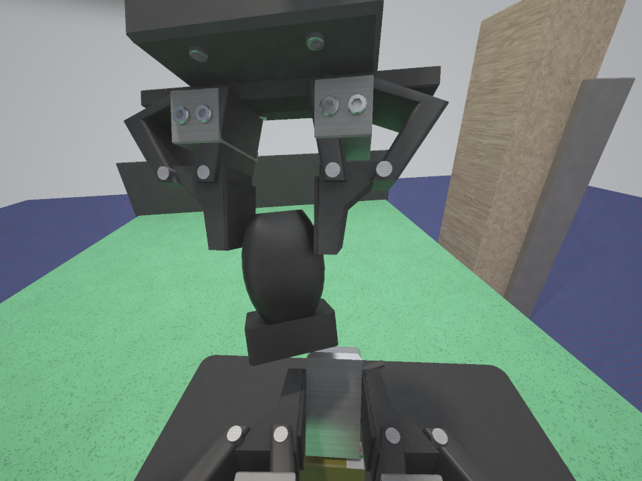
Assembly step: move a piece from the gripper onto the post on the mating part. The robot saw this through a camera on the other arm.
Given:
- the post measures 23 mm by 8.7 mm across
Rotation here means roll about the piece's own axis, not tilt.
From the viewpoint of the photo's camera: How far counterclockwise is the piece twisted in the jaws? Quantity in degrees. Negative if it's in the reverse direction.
24
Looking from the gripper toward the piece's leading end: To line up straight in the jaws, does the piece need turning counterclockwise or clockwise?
clockwise
